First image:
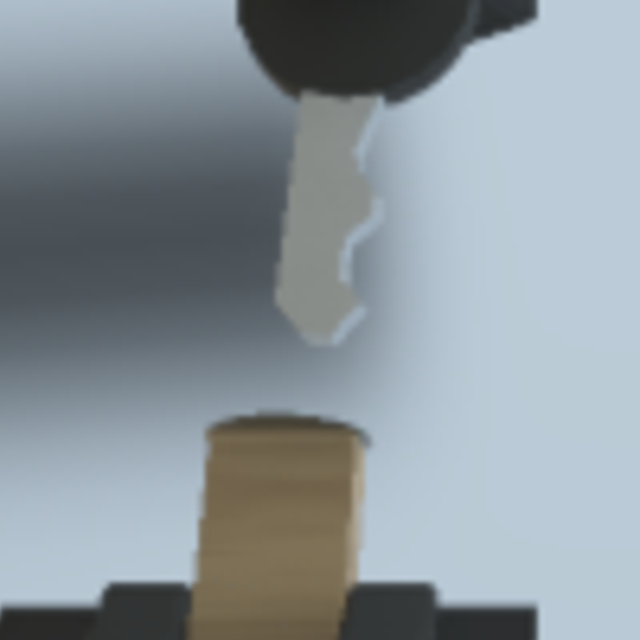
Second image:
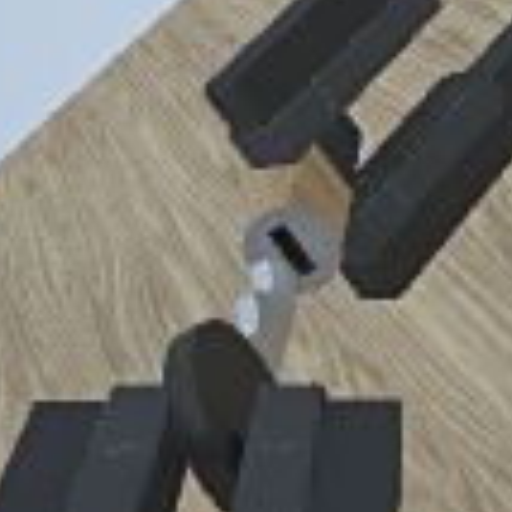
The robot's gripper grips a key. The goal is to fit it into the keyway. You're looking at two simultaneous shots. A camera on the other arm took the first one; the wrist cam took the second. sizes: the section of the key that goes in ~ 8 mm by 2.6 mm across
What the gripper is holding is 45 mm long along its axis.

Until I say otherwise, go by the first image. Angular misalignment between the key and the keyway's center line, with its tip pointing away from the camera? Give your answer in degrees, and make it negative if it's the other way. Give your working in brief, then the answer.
Tip at [320, 340]
30 mm back along its center line: [354, 30]
If it were straight, that would be at [343, 34]
The difference has a component of 5.8 px towards the camera
At about 5.17 px/mm, that's 5.8 / 5.17 = 1.1 mm
Its tail end leans asin(1.1 / 30) = 2° that way, so its tip points away from the camera
So: 2
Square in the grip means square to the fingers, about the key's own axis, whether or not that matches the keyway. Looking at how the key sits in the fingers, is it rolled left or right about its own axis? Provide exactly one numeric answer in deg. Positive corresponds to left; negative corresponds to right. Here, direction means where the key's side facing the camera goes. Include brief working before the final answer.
Across its tip, its midline runs from [306, 339] to [333, 340]
Square in the fingers, that would run from [309, 342] to [330, 338]
So it's rolled about 28° right
So: -28
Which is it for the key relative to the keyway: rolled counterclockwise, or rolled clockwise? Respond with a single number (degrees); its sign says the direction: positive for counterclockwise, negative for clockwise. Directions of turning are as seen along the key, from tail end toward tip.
-4
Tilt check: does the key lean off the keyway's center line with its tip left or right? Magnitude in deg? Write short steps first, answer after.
Tip at [320, 340]
30 mm back along its center line: [354, 30]
If it were straight, that would be at [343, 34]
The difference has a component of 10.7 px right
At about 10.87 px/mm, that's 10.7 / 10.87 = 1.0 mm
Its tail end leans asin(1.0 / 30) = 2° that way, so its tip points left
So: left, 2 degrees
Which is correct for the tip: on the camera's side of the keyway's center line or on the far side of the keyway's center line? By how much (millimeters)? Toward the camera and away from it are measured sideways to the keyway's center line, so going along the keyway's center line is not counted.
camera's side, 0.4 mm
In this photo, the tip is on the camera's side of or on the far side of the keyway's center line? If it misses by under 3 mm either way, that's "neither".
neither
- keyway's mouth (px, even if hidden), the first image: [289, 440]
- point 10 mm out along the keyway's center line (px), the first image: [298, 327]
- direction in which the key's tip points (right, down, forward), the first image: [-0.04, 0.90, -0.44]
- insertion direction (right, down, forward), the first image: [0.00, 0.89, -0.47]
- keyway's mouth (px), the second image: [292, 250]
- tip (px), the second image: [275, 273]
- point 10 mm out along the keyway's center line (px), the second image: [282, 289]
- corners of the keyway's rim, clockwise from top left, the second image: [266, 233], [283, 223], [318, 267], [301, 277]
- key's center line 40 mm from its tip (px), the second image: [225, 454]
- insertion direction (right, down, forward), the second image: [0.01, -0.35, 0.94]
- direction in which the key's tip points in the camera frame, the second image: [0.01, -0.31, 0.95]
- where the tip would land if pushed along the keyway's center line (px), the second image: [284, 240]
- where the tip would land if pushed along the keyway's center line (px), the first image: [312, 439]
